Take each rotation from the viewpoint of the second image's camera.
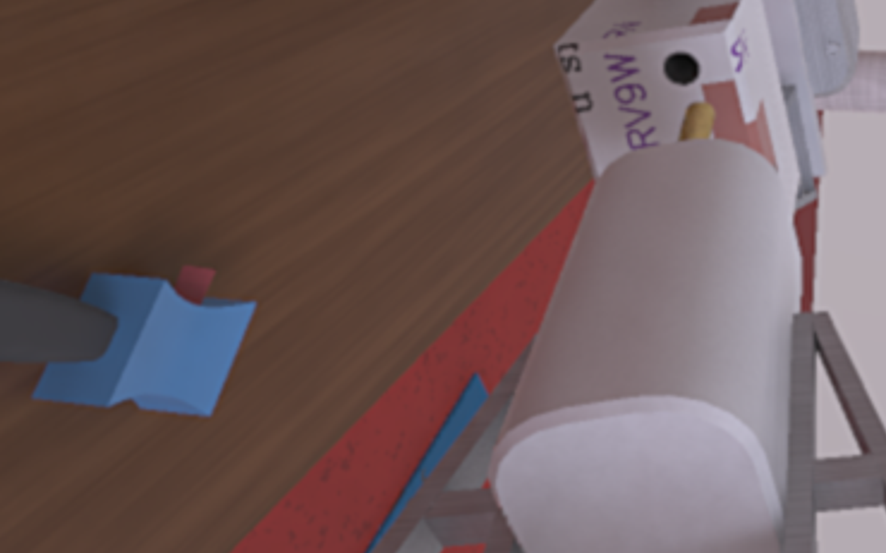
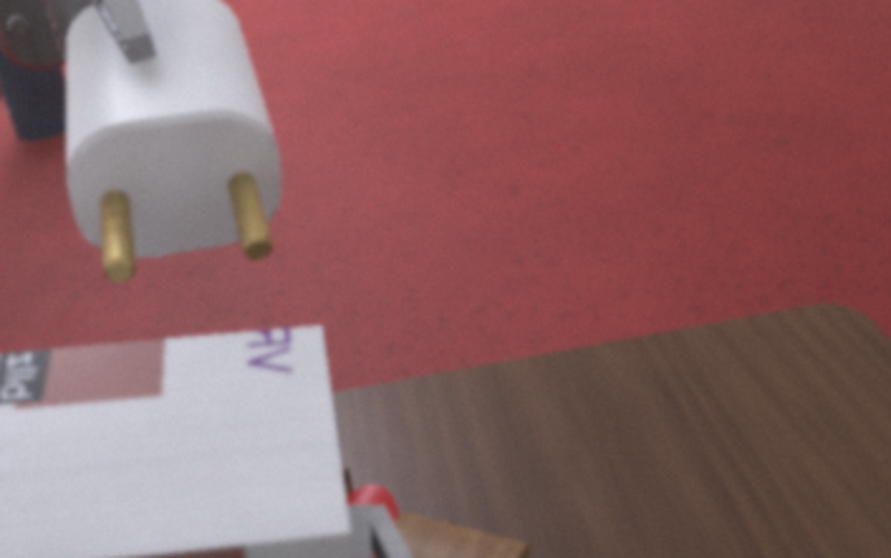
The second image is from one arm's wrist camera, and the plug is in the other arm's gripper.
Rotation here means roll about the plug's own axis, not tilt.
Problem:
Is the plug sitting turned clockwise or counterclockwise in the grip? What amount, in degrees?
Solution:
clockwise, 5.8°
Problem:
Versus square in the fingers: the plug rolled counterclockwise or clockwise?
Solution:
clockwise
